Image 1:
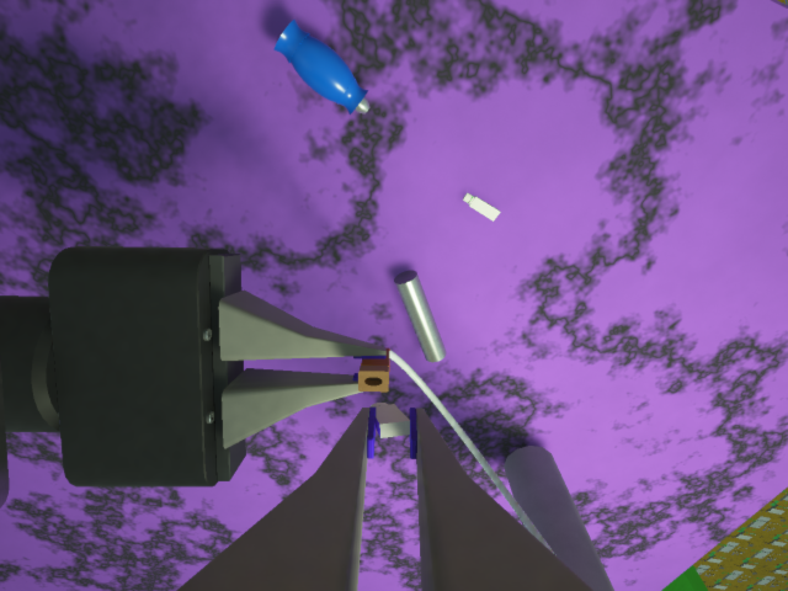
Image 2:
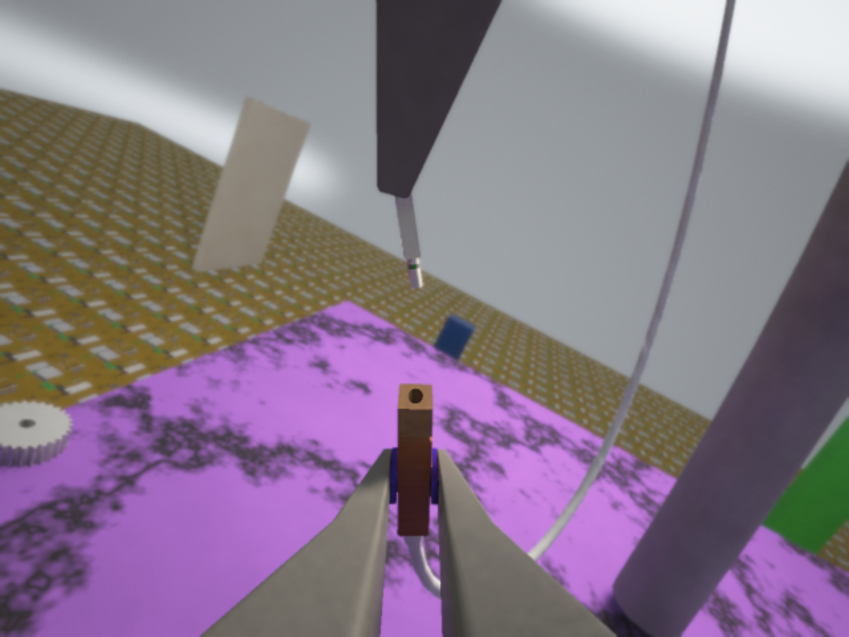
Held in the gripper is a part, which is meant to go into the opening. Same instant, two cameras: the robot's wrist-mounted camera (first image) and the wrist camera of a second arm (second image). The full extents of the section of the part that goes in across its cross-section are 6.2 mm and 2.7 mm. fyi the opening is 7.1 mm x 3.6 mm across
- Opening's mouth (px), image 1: (373, 381)
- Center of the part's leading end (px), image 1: (379, 406)
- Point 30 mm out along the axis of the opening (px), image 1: (368, 411)
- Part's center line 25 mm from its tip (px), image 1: (392, 425)
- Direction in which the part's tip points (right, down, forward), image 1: [-0.18, 0.04, 0.98]
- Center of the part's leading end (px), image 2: (416, 287)
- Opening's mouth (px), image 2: (415, 395)
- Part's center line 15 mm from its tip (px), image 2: (406, 219)
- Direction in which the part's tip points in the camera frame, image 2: [0.15, 0.97, 0.18]
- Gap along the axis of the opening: 2.6 cm
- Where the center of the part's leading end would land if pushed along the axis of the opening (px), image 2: (414, 389)
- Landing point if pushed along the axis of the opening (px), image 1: (381, 381)
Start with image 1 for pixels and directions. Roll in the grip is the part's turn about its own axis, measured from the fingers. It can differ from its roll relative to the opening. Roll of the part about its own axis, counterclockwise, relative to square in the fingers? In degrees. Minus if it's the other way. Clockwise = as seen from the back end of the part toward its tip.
5
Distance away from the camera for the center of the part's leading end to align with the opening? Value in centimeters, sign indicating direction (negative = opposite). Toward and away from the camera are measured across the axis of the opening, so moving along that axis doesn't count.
0.1
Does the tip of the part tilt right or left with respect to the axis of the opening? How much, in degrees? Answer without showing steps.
Left, 10°
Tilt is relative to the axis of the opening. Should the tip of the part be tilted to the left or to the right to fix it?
The tip should be tilted to the right.
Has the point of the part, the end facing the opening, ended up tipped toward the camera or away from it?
Away from it
